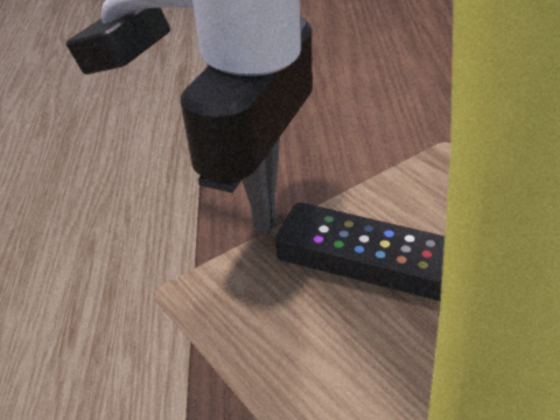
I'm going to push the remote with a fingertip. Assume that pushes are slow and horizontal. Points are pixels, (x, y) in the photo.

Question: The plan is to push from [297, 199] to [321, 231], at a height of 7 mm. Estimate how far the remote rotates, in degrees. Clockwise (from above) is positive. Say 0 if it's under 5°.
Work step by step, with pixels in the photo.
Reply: In the photo, it goes mostly down.
The center of mass is at [399, 257].
The push's line passes left of the center of mass.
Pushing down, left of the center of mass, turns it counterclockwise.
Answer: -12
